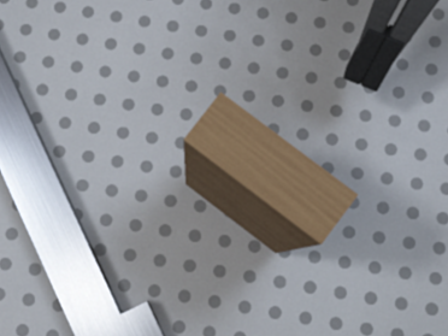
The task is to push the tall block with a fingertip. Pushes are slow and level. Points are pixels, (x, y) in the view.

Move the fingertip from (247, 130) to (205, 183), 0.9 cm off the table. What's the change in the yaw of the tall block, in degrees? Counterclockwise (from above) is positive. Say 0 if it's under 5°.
33
